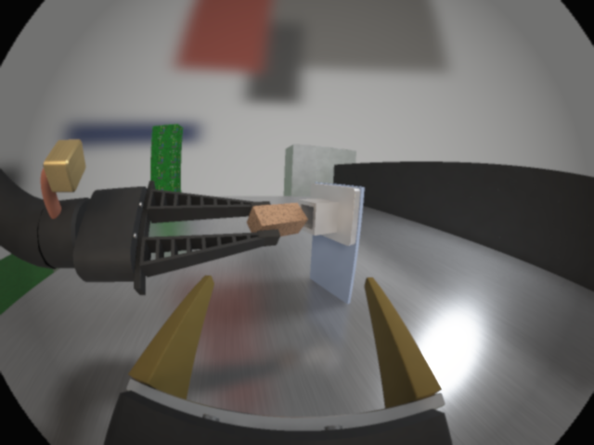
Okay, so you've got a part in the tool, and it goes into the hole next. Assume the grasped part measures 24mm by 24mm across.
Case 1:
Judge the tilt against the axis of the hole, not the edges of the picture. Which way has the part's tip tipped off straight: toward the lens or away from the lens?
Away from the lens, by 7°.

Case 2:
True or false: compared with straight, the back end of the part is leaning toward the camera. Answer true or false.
true

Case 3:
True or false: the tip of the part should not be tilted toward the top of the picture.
True

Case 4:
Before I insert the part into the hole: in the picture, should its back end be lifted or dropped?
Lifted
